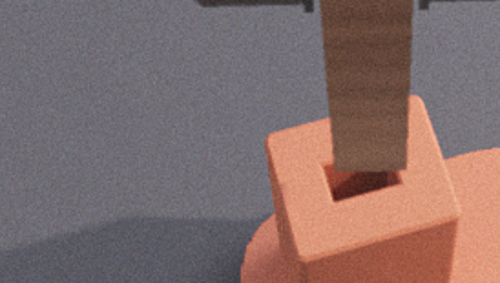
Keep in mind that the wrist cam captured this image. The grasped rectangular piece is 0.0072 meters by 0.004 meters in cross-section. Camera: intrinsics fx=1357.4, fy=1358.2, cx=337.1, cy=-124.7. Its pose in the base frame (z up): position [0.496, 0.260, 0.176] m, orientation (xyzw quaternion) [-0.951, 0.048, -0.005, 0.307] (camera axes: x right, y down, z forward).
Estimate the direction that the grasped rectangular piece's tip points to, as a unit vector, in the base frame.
[0.01, 0.04, -1.00]
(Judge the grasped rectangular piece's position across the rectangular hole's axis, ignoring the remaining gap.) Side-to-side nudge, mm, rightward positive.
-1 mm
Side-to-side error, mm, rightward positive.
1 mm
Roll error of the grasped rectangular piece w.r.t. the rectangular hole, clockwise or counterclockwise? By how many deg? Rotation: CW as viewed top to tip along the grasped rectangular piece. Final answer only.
15° clockwise
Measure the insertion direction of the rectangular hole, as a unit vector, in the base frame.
[0.00, 0.00, -1.00]
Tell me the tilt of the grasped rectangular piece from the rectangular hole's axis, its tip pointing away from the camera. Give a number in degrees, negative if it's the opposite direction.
3
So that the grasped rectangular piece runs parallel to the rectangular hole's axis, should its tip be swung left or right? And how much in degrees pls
1° left
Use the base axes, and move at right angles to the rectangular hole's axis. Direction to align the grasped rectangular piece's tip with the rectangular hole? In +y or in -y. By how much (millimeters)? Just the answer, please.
3 mm +y
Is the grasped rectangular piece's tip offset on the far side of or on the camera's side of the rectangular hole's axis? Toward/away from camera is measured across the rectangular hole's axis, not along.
Camera's side
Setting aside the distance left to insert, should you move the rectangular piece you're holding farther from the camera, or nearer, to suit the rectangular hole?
Farther
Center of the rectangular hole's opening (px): (360, 174)
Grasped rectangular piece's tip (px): (370, 151)
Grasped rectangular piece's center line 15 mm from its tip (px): (368, 88)
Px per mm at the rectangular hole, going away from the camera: 8.7
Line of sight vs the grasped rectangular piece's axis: 22°
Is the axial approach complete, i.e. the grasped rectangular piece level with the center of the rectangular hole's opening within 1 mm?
No
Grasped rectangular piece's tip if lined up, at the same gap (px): (360, 123)
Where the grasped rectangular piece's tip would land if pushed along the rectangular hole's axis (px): (370, 201)
